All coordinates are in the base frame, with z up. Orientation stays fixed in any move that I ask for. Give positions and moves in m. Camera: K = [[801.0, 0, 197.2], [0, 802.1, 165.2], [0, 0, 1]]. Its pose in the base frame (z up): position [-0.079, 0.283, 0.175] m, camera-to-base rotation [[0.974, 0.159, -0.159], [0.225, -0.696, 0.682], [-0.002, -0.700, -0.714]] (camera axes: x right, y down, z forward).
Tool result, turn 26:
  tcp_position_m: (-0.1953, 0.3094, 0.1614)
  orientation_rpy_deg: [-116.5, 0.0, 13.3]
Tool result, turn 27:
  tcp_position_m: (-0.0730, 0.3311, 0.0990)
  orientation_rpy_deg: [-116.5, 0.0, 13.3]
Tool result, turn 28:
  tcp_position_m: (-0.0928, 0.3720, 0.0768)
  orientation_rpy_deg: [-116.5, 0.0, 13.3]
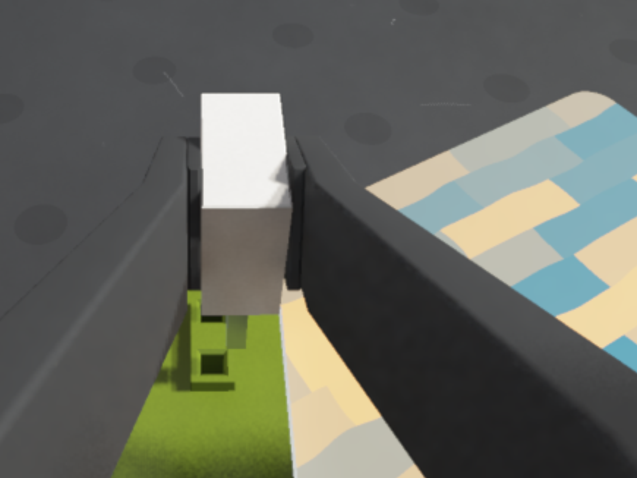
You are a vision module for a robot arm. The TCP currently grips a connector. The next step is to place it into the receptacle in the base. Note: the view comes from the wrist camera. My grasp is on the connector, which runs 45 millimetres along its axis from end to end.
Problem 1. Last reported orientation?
[-116.5, 0.0, 13.3]
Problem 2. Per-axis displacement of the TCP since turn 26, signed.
(0.1025, 0.0626, -0.0846)
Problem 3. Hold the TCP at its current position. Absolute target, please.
(-0.0928, 0.3720, 0.0768)
